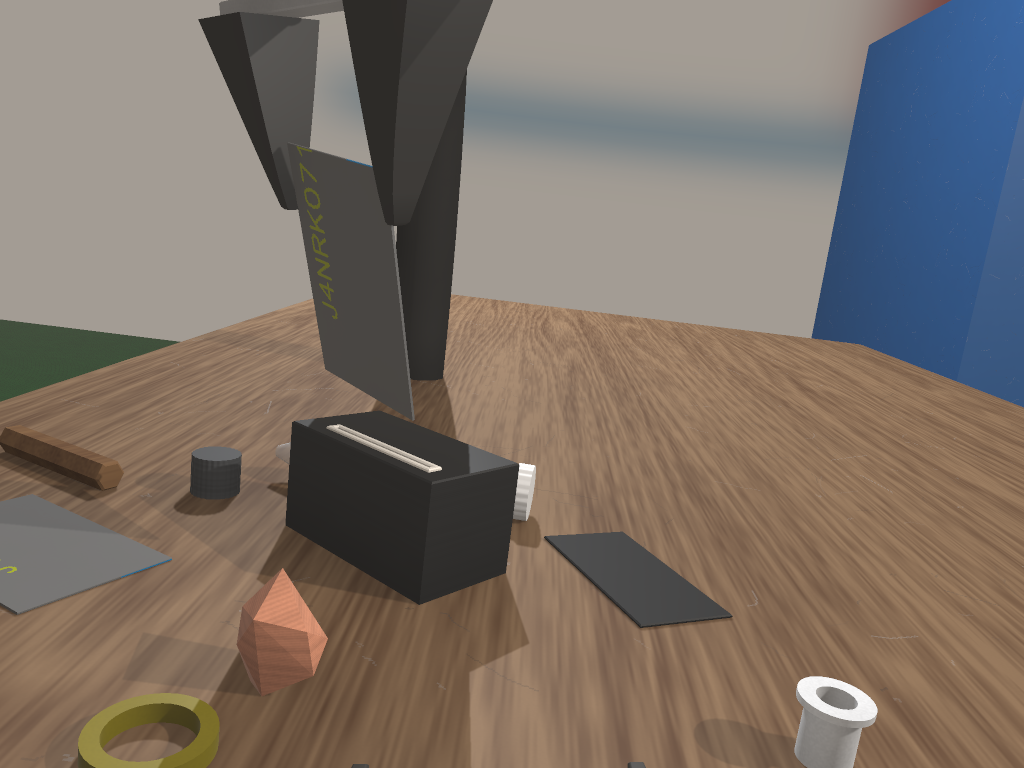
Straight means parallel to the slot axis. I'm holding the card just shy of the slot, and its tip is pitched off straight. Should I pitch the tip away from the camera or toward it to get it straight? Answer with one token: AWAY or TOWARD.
TOWARD
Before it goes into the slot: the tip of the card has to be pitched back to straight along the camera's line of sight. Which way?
Toward the lens
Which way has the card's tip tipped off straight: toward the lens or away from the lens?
Away from the lens, by 17°.
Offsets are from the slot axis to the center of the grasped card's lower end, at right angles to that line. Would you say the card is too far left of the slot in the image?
Yes
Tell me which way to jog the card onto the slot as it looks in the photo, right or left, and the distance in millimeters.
Right, 7 millimeters
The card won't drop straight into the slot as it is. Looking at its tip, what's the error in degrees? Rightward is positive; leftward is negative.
+11°
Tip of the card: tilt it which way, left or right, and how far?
11° to the left
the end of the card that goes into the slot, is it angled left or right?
right
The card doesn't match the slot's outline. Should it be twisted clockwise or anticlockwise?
anticlockwise
